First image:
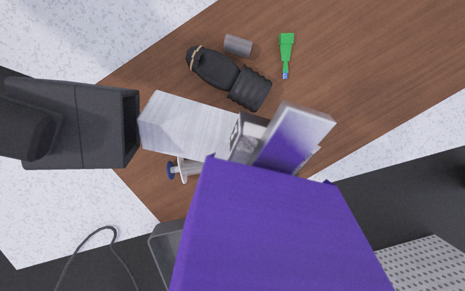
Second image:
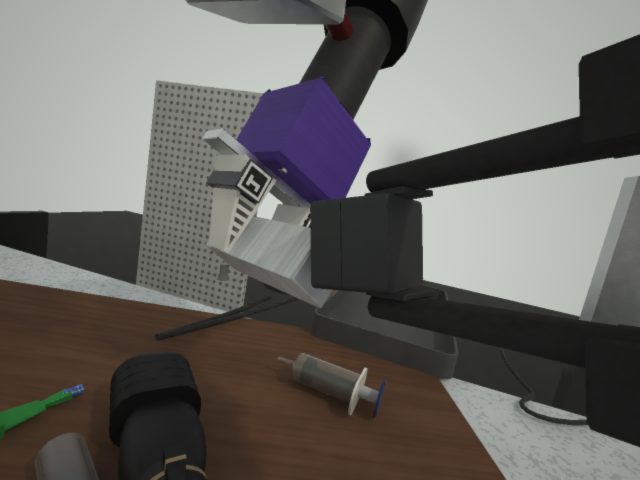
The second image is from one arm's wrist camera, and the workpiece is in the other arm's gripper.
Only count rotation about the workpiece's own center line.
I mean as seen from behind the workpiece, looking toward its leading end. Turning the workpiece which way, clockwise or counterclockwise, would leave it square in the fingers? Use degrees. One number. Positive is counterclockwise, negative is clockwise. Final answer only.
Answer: -11
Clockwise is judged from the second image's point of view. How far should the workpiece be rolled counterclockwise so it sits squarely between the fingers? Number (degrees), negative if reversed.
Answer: 11
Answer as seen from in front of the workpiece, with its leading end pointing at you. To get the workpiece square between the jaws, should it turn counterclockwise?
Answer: yes
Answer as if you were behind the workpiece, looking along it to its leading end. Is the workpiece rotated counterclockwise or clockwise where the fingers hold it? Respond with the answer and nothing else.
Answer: counterclockwise
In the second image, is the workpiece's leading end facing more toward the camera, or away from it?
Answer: toward
